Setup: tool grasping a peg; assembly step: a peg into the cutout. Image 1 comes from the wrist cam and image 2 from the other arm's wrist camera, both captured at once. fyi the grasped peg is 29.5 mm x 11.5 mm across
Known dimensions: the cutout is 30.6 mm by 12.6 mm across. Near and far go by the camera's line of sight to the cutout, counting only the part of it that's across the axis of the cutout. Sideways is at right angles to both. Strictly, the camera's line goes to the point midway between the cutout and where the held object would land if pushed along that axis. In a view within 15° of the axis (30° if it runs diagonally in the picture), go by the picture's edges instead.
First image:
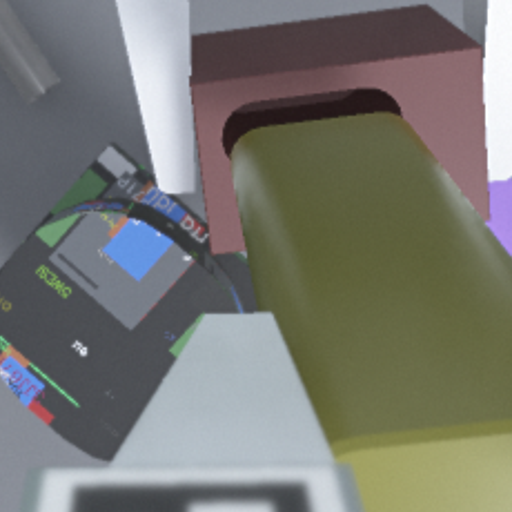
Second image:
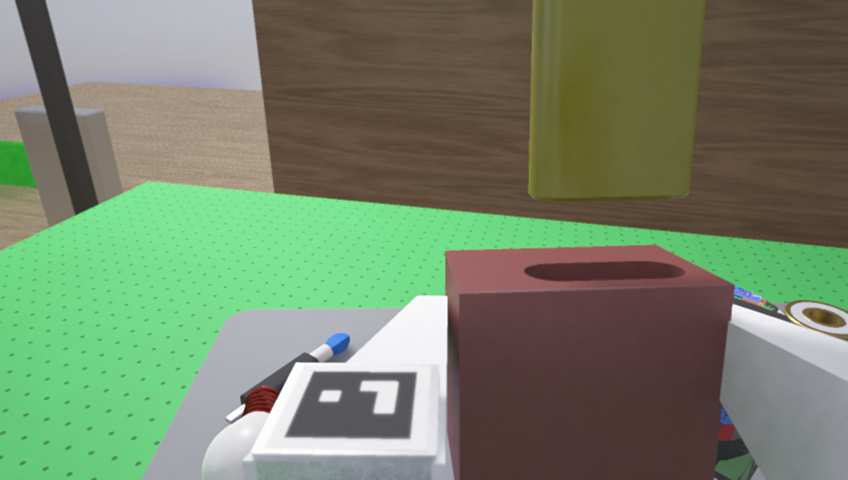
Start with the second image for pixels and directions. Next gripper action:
It's lined up and straight, so slide it straight in.
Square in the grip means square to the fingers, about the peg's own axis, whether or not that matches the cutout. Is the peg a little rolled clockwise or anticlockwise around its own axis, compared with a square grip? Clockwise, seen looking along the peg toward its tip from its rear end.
Anticlockwise
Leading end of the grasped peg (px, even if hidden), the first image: [322, 153]
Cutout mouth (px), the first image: [312, 130]
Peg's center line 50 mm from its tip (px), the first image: [374, 266]
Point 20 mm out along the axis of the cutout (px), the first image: [327, 163]
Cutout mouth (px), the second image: [603, 270]
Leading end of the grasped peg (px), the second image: [607, 196]
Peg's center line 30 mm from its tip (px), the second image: [616, 26]
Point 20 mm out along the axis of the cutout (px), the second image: [609, 166]
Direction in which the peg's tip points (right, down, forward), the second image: [0.02, 0.98, 0.22]
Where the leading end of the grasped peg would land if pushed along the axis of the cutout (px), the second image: [603, 270]
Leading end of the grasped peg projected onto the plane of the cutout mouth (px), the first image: [312, 130]
